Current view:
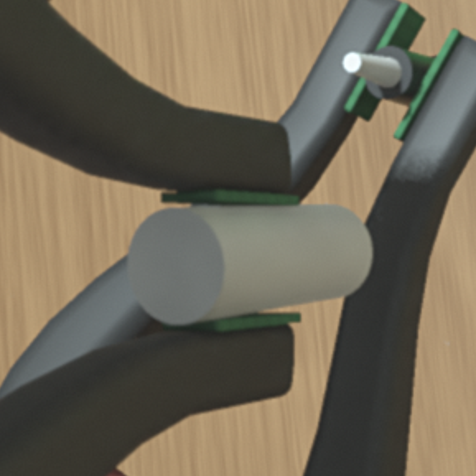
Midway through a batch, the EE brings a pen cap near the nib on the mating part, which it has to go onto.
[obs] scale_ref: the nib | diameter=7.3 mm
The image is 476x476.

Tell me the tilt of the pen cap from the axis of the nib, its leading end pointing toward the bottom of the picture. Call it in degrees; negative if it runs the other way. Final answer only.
-2

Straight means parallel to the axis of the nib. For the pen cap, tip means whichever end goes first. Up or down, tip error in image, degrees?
Up 2°
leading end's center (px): (331, 251)
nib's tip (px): (352, 62)
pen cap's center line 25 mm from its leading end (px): (201, 263)
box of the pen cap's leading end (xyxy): [290, 203, 373, 298]
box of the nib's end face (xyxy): [343, 53, 360, 71]
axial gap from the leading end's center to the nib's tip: 4 mm
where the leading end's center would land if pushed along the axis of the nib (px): (349, 251)
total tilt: 3°
